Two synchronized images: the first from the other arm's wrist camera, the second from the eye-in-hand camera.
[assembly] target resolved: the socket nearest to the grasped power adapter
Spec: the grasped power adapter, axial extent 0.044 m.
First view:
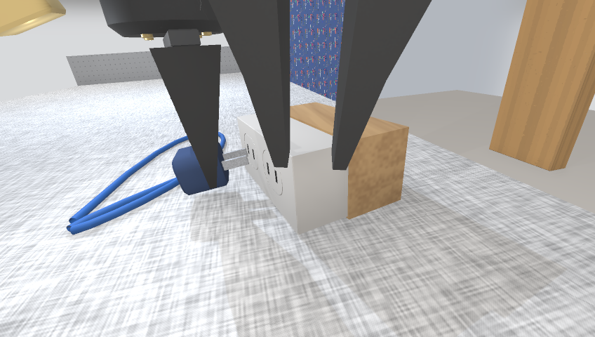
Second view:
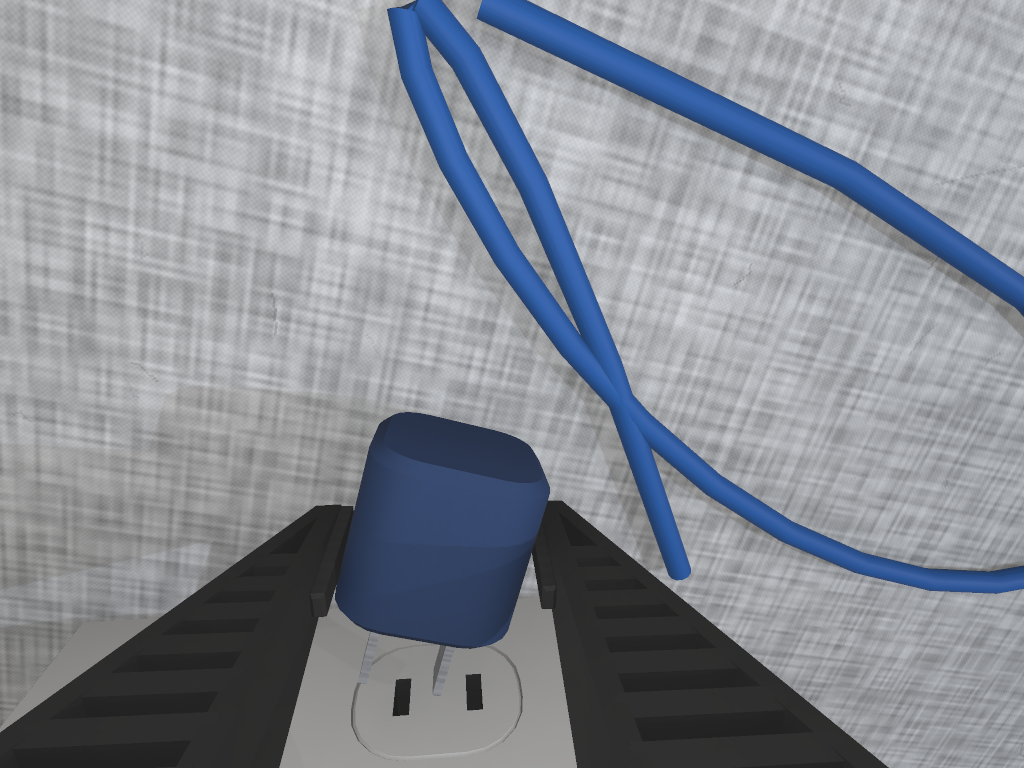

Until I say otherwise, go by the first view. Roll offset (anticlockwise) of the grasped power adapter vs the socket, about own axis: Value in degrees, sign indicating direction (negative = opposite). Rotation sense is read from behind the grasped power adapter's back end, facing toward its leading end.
-2
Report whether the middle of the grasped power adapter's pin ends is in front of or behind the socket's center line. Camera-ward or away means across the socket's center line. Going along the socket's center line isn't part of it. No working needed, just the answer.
in front
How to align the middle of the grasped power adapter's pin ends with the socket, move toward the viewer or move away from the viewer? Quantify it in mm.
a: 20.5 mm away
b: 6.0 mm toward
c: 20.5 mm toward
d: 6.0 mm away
d
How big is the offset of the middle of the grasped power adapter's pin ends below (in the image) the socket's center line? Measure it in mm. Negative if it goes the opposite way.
2.3
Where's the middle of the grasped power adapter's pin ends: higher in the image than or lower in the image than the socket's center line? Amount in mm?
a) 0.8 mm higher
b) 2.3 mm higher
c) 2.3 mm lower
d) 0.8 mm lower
c
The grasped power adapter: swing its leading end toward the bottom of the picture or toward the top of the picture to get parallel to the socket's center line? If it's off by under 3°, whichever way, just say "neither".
neither
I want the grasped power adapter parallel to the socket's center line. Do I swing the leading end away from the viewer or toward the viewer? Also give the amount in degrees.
17° away
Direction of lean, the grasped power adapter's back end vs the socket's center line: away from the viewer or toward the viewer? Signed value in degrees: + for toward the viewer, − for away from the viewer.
-17
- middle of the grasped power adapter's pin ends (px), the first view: [247, 155]
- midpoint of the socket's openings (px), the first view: [250, 151]
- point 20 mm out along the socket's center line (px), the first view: [222, 157]
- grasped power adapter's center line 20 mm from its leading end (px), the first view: [218, 163]
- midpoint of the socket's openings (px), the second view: [438, 694]
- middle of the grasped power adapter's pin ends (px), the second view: [401, 677]
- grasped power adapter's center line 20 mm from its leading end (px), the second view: [428, 576]
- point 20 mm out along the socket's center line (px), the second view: [436, 604]
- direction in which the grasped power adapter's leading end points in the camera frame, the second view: [-0.27, 0.95, 0.19]
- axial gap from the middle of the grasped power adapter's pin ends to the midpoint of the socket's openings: 4.3 mm
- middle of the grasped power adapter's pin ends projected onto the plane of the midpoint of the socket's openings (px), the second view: [402, 696]
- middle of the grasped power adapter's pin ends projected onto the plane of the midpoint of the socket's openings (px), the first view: [253, 154]
